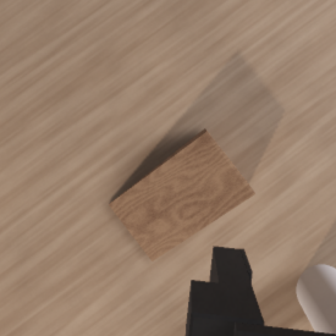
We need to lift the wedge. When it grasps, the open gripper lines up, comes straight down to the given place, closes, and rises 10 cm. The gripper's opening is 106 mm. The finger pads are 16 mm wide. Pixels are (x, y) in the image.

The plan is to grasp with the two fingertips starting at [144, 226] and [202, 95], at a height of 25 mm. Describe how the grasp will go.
It slips out of the fingers as they lift.
